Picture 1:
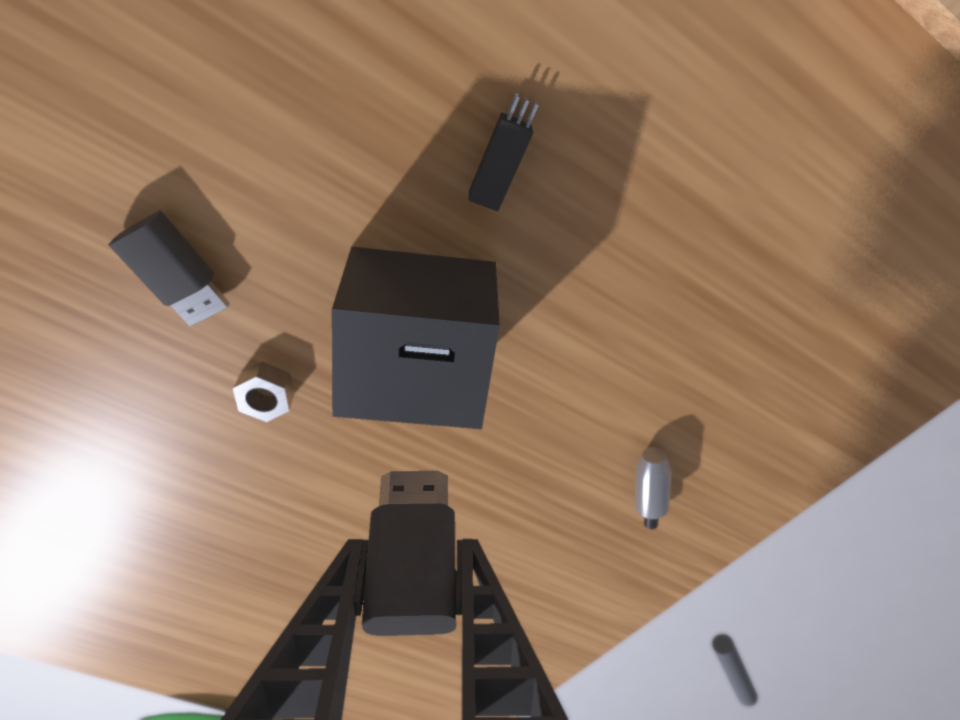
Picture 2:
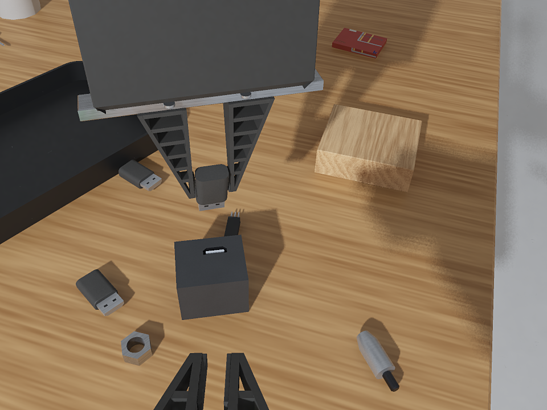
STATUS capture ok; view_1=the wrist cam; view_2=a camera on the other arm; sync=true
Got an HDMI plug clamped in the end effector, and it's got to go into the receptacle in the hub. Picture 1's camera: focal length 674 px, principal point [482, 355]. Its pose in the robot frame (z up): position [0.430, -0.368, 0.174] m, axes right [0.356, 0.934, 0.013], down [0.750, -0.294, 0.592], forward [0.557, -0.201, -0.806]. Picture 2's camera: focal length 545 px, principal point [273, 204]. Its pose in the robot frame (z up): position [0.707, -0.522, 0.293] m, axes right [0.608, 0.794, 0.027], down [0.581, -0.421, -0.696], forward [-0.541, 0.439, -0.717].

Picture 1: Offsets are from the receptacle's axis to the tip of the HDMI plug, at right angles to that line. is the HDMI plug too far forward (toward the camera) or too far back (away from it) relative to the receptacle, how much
too far back, 2.2 mm
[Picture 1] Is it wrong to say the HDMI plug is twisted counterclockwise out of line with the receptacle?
No
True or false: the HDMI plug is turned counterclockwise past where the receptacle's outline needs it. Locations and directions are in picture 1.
True
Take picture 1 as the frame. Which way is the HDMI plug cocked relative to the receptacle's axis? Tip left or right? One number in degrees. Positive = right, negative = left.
-3
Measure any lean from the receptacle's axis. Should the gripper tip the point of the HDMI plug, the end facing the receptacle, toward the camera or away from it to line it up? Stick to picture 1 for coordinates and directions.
Away from it
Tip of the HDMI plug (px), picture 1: [414, 475]
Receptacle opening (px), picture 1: [427, 352]
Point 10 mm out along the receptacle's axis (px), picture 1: [424, 376]
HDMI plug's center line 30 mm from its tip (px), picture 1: [409, 619]
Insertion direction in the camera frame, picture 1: [-0.01, -0.59, 0.81]
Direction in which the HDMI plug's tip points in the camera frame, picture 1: [-0.04, -0.74, 0.67]
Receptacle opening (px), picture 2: [214, 250]
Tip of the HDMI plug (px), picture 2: [211, 206]
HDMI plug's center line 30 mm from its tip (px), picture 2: [211, 174]
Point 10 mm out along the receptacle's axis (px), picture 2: [214, 239]
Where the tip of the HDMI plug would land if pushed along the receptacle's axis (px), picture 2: [214, 253]
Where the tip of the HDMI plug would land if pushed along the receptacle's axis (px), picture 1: [425, 358]
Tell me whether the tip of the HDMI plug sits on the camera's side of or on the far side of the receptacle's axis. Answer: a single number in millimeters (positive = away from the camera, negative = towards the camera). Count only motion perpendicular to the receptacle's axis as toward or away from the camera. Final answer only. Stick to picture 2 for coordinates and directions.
-2.2
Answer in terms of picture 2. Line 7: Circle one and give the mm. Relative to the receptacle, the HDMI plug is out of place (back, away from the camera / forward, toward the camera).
Forward, toward the camera, 2.2 mm
